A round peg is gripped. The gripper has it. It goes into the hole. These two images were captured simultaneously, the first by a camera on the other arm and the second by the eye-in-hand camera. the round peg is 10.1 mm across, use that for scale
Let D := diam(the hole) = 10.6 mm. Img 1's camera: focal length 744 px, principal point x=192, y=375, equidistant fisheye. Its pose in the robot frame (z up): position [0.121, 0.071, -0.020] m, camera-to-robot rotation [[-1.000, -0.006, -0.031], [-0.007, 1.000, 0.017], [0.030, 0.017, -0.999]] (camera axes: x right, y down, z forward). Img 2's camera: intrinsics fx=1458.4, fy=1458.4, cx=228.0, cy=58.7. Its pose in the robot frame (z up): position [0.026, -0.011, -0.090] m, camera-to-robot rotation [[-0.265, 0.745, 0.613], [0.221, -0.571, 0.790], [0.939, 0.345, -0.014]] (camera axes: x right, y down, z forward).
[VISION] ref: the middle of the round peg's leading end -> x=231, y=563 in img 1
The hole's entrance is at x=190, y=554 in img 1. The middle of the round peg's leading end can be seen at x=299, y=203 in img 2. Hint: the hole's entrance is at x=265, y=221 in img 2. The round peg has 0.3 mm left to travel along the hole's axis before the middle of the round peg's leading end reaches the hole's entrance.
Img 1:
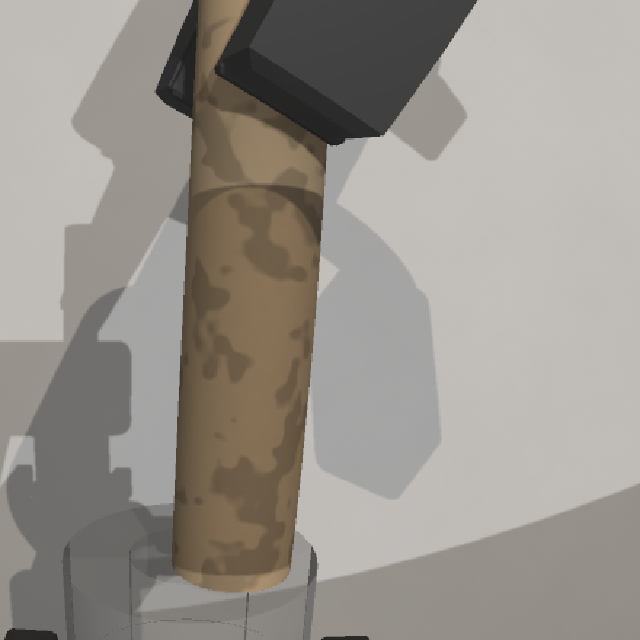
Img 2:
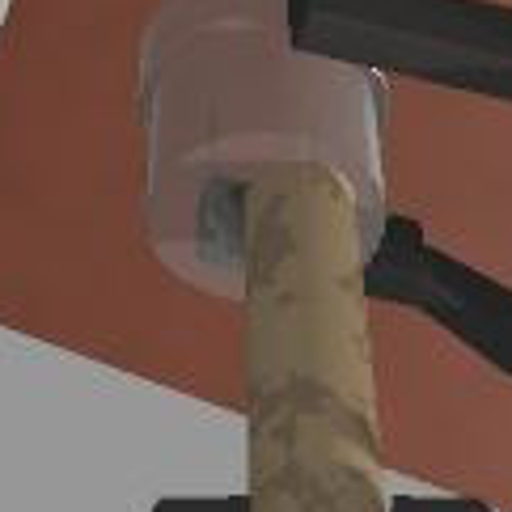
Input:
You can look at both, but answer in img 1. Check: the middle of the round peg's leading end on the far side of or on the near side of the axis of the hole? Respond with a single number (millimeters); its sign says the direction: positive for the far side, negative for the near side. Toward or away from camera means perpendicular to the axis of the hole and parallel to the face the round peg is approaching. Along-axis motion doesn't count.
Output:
-2
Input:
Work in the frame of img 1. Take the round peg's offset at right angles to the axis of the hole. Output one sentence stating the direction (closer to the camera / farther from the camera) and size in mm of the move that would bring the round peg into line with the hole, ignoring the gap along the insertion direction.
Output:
Move it 2 mm farther from the camera.
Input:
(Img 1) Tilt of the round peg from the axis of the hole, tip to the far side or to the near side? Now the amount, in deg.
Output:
Near side, 1°
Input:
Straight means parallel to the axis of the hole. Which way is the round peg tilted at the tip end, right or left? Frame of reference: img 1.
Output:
Left
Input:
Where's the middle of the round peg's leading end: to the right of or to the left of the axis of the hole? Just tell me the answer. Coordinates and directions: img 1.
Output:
Right
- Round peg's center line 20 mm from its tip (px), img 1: x=248, y=329
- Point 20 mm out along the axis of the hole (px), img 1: x=194, y=327
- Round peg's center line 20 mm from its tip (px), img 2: x=309, y=373
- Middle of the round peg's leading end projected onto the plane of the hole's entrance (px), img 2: x=299, y=200
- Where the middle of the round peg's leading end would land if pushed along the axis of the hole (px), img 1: x=230, y=566
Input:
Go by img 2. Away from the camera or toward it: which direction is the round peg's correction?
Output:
Away from the camera.
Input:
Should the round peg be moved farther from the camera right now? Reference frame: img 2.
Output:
Yes
